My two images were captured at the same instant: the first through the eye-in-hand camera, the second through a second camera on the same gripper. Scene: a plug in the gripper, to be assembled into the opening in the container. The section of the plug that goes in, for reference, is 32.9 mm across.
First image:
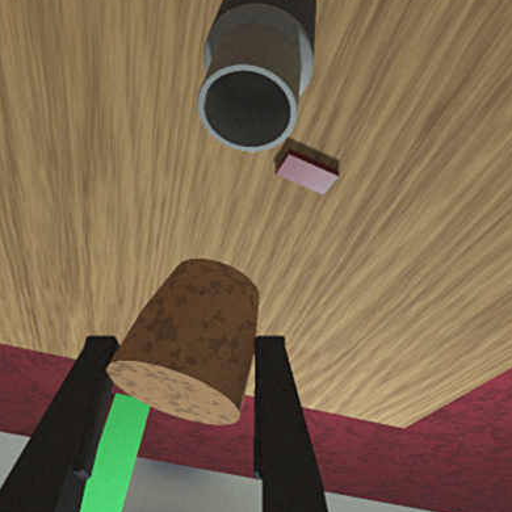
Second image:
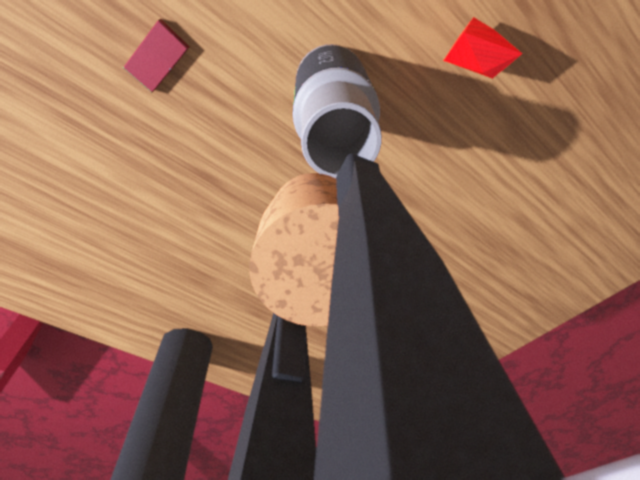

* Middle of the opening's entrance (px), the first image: [247, 111]
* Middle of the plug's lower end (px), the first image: [216, 286]
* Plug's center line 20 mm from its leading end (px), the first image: [192, 347]
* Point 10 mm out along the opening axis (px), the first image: [243, 127]
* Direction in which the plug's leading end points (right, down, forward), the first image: [0.26, -0.72, 0.64]
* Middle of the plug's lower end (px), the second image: [314, 213]
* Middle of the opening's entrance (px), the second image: [341, 143]
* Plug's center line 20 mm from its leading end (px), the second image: [318, 244]
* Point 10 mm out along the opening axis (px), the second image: [343, 152]
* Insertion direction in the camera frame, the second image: [-0.03, -0.62, 0.79]
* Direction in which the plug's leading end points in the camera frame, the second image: [-0.08, -0.48, 0.87]
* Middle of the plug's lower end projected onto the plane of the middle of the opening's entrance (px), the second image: [311, 130]
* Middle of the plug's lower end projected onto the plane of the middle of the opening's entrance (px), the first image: [246, 145]
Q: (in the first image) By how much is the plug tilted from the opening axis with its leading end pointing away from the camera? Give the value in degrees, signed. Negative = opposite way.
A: -3
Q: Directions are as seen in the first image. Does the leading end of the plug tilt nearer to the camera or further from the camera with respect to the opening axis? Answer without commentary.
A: Nearer
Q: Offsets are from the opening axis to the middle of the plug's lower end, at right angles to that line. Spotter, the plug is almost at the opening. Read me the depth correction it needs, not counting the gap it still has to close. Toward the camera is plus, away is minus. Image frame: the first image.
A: +15.5 mm
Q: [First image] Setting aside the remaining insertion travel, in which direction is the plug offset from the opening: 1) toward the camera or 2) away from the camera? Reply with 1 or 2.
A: 2
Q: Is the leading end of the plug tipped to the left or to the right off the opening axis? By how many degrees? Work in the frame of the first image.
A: Right, 9°
